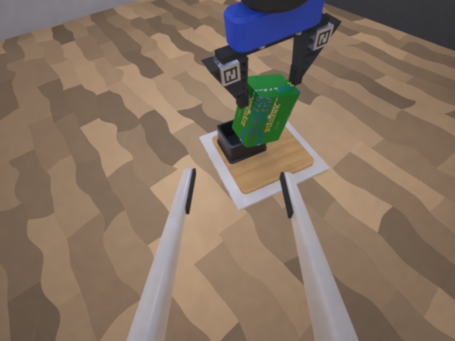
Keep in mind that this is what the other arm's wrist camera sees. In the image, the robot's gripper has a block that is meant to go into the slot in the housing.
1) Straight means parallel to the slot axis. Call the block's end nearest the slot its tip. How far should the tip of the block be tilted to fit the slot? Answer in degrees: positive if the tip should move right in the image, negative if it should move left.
+10.6°
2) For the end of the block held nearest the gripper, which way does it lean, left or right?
right
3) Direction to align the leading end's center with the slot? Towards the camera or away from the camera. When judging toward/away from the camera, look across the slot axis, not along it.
away
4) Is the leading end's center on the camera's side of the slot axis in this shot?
yes
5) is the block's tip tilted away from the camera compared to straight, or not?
no
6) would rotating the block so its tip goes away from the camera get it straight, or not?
yes
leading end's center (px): (255, 133)
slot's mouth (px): (242, 129)
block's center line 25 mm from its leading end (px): (261, 116)
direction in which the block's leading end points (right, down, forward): [-0.16, 0.63, 0.76]
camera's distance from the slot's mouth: 29.6 cm
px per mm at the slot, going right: 0.7
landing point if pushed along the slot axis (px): (254, 139)
